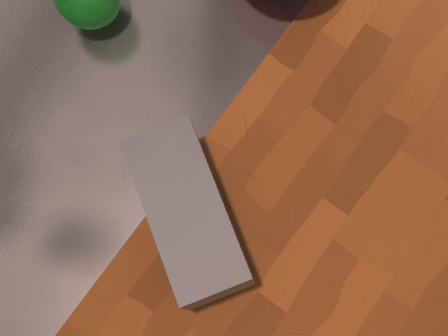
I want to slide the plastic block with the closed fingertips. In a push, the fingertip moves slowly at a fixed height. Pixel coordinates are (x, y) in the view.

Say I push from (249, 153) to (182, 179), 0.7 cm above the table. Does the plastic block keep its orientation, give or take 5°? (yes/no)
no
